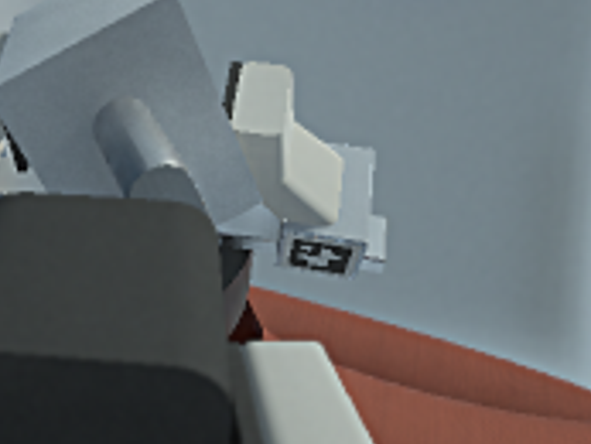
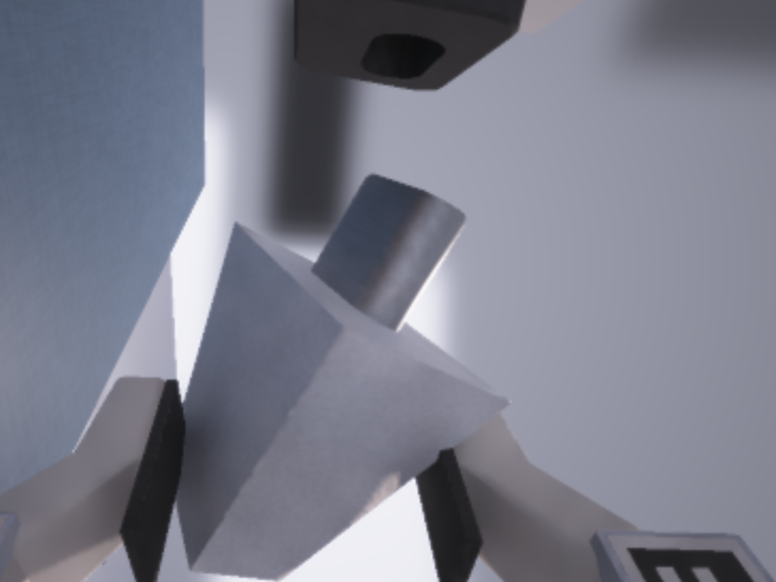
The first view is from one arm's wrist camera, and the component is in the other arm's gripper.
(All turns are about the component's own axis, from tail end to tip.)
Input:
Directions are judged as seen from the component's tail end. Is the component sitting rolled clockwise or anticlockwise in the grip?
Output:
clockwise
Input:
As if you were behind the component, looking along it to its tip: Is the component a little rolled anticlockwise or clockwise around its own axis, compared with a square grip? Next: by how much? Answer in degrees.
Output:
26° clockwise
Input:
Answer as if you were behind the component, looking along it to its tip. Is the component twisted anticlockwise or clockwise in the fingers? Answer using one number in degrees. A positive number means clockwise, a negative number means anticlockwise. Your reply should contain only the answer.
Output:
26
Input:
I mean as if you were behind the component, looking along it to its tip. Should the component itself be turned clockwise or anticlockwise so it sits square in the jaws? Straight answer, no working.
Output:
anticlockwise
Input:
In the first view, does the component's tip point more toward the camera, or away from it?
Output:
toward
